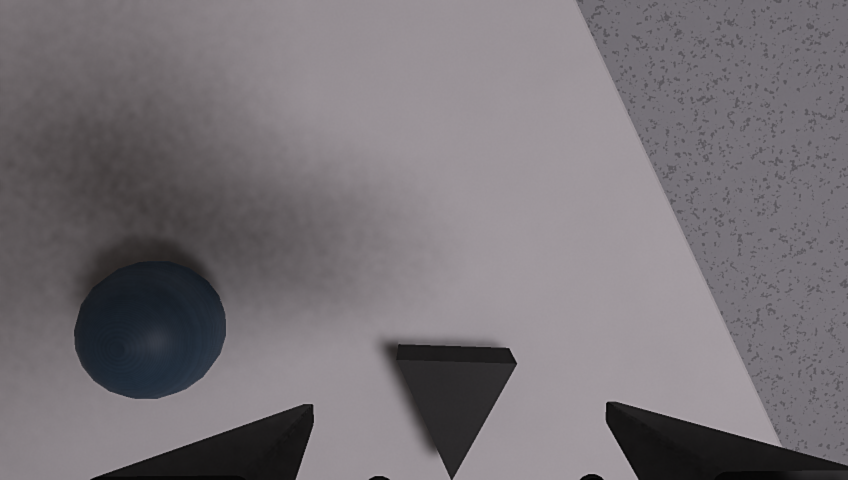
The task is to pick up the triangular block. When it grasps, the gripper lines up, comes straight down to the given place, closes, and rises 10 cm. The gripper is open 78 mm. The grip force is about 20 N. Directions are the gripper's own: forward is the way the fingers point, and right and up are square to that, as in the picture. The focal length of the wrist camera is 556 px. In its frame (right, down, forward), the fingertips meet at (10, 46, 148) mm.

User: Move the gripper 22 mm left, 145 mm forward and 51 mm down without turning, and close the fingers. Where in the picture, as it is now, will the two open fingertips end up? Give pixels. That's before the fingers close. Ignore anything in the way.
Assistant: (326, 391) and (472, 390)

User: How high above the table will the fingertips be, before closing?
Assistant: 6 mm

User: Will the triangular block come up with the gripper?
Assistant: No
